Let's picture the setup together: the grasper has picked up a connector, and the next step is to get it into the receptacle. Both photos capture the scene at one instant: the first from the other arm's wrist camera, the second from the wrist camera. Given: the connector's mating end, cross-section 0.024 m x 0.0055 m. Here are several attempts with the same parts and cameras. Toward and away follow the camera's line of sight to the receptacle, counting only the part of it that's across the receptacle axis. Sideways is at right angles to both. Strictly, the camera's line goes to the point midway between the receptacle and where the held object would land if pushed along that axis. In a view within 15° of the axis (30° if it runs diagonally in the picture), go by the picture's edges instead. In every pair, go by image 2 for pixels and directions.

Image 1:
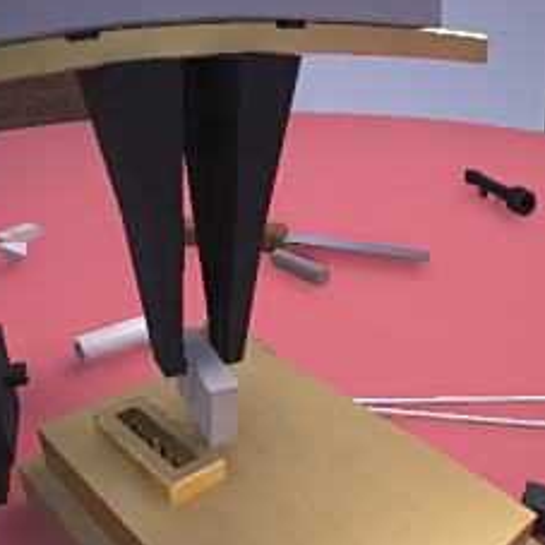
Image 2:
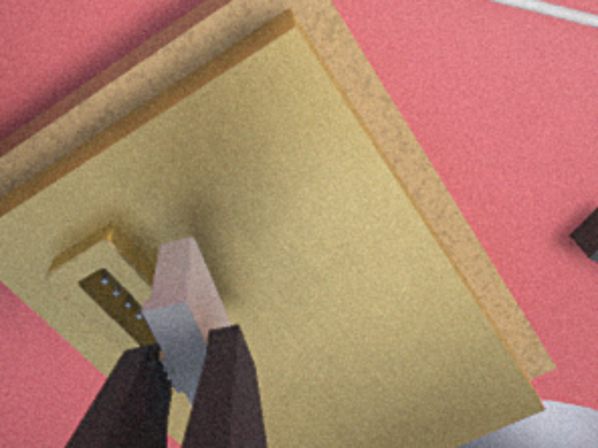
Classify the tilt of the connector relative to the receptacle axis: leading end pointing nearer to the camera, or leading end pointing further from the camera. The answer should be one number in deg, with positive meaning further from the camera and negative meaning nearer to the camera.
-2
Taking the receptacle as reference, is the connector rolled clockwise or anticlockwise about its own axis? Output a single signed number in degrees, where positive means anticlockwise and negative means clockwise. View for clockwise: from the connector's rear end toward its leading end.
-17
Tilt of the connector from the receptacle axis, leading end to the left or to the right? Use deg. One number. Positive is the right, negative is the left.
-1
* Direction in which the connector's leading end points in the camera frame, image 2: [-0.03, -0.46, 0.89]

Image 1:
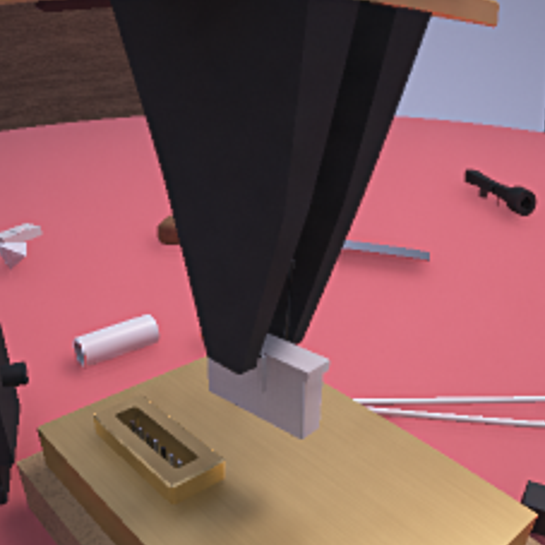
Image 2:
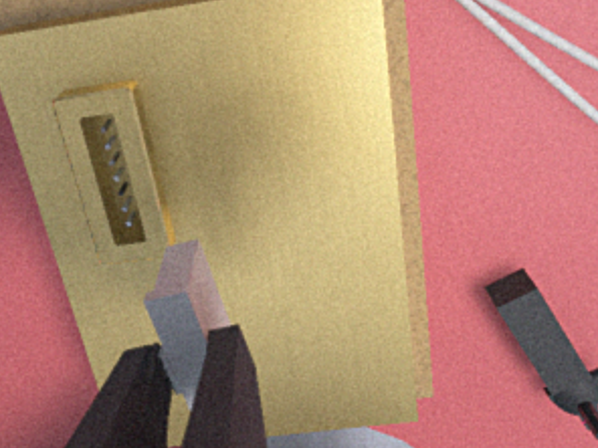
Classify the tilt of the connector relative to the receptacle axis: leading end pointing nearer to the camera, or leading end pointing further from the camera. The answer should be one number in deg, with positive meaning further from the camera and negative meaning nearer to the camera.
0
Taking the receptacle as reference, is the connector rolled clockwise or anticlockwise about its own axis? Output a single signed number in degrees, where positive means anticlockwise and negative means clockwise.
7
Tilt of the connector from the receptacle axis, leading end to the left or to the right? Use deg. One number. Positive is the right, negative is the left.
0
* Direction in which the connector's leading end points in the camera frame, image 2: [0.03, -0.35, 0.94]

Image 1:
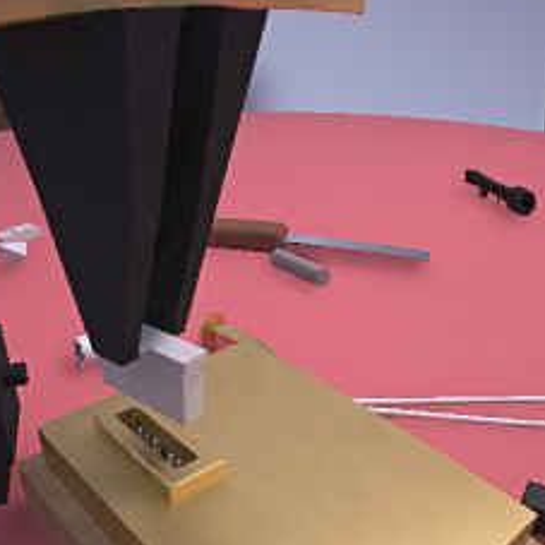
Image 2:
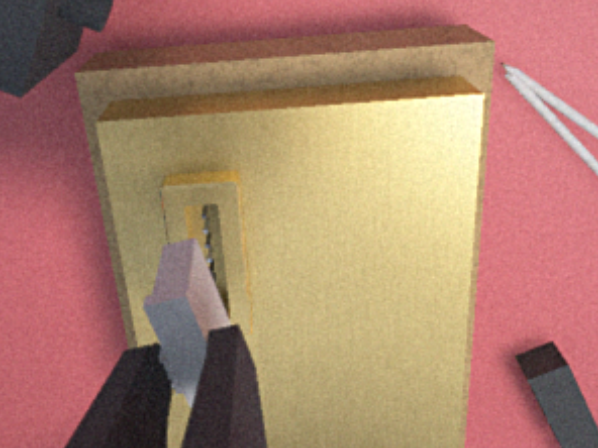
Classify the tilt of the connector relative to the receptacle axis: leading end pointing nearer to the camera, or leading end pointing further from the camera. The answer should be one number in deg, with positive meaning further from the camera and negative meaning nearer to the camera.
-2
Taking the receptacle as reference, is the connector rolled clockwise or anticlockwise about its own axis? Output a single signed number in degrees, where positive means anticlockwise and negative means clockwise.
12
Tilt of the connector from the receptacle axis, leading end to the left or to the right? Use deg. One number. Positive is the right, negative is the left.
-1
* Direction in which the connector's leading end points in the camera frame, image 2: [0.00, -0.40, 0.92]

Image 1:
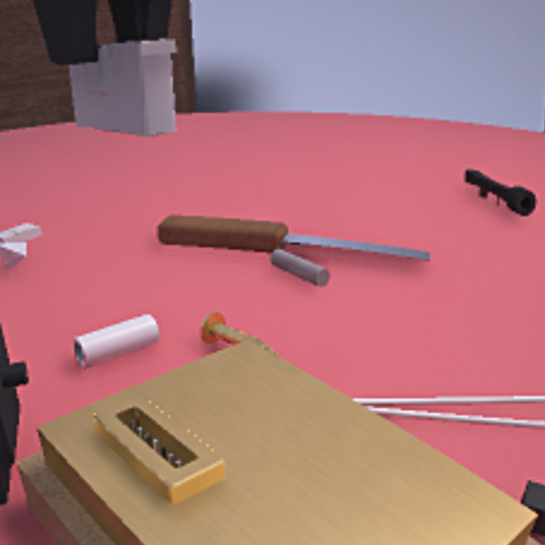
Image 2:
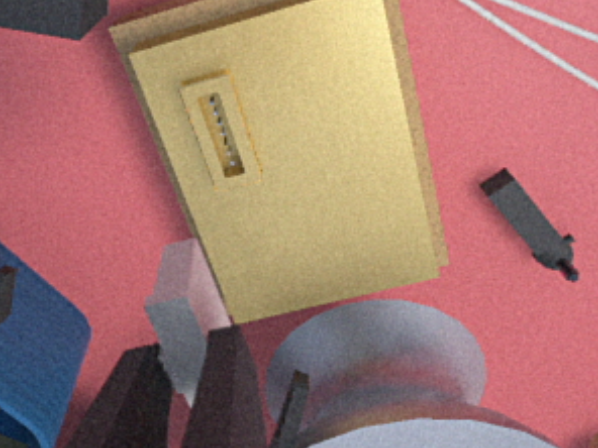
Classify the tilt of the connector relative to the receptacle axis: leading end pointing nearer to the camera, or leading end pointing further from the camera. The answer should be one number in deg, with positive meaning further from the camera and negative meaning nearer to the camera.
0
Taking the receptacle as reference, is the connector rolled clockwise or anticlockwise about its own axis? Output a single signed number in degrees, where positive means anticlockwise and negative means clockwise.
0
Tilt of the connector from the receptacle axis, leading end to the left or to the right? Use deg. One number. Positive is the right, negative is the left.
0
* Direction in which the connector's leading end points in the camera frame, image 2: [0.00, -0.40, 0.92]

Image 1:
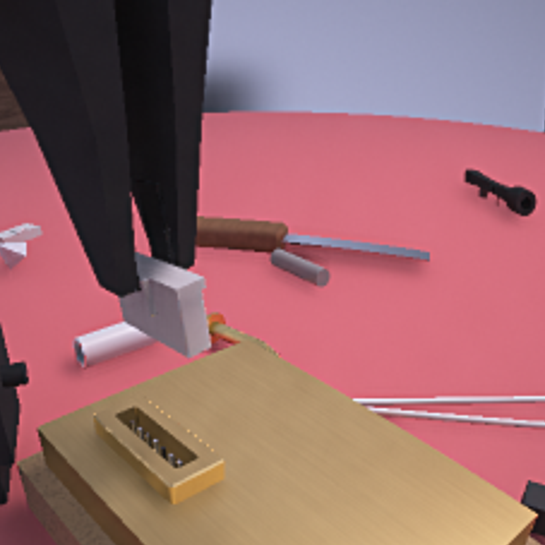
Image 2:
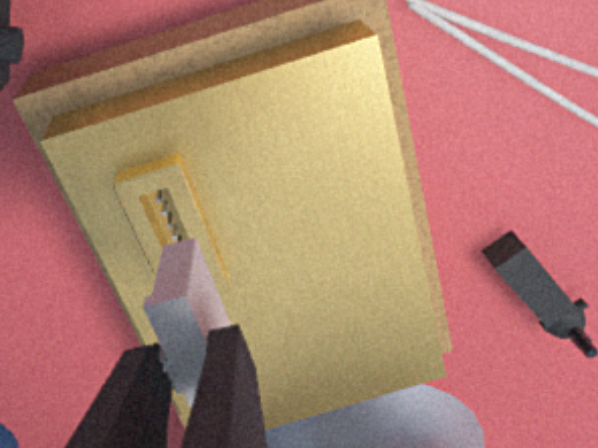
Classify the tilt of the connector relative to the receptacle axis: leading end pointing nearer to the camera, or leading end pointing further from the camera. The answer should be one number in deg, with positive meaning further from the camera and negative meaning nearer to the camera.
1
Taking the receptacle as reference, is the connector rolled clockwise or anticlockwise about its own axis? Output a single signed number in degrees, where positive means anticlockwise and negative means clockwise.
0
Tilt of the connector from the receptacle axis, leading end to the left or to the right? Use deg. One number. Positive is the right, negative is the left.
6
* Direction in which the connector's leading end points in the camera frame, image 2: [0.00, -0.40, 0.92]

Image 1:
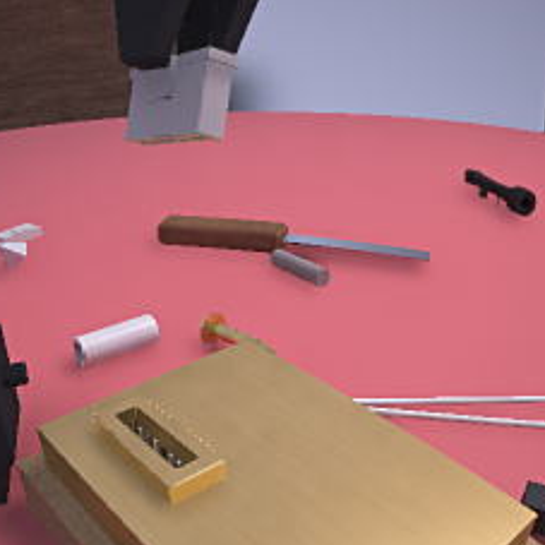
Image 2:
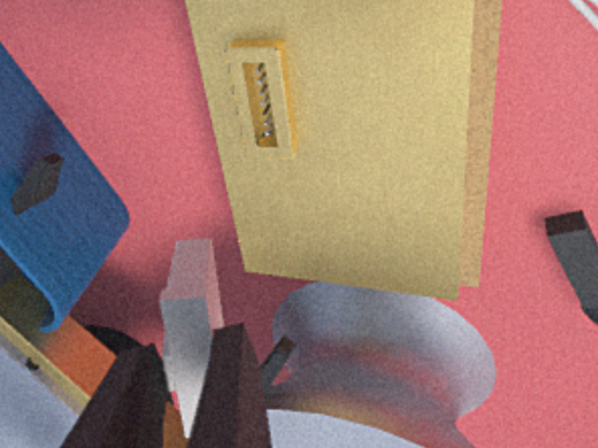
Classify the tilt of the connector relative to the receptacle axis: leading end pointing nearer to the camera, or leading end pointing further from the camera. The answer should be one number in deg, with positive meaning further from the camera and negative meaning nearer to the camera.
18
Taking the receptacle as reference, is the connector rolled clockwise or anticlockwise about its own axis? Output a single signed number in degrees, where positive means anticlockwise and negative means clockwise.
-2
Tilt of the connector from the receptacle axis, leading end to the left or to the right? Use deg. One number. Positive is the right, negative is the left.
-12
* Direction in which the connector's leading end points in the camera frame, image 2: [0.00, -0.40, 0.92]
